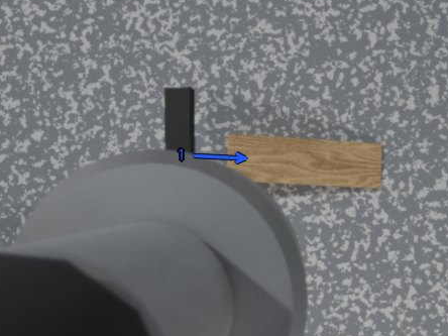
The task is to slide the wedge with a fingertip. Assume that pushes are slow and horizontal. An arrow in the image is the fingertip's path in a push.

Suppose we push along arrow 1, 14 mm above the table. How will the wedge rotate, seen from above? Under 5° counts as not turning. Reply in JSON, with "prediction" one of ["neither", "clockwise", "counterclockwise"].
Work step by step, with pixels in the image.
The push goes from (194, 155) to (245, 158).
In the image, it goes mostly right.
The center of mass is at (286, 160).
The push's line passes through the center of mass.
Pushing right, through the center of mass, slides it with almost no turn.
Answer: {"prediction": "neither"}
